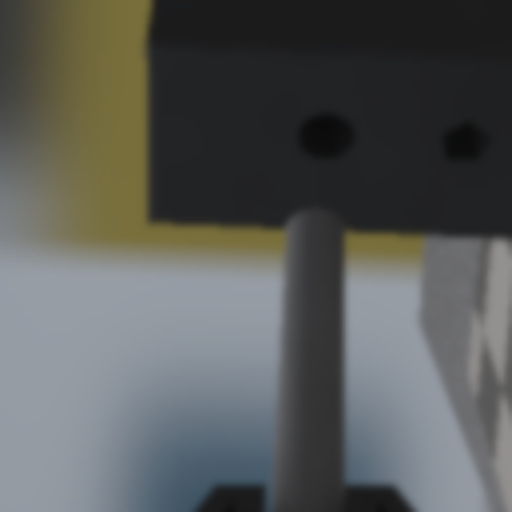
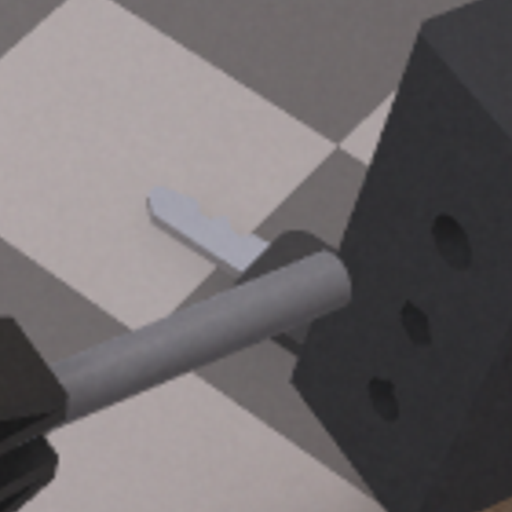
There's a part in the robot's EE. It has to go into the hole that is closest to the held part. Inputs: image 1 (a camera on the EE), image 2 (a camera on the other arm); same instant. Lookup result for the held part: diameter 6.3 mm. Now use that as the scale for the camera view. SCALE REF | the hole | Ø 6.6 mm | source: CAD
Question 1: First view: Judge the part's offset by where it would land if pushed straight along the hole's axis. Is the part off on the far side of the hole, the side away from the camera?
Yes

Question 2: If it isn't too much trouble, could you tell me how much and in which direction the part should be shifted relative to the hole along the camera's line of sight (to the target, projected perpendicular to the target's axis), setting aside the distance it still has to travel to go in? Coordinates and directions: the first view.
0.9 mm toward the camera

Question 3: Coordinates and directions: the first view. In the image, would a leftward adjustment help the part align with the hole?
No

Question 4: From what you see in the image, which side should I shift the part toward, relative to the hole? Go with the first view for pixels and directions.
The right

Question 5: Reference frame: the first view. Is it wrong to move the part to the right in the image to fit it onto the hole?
No
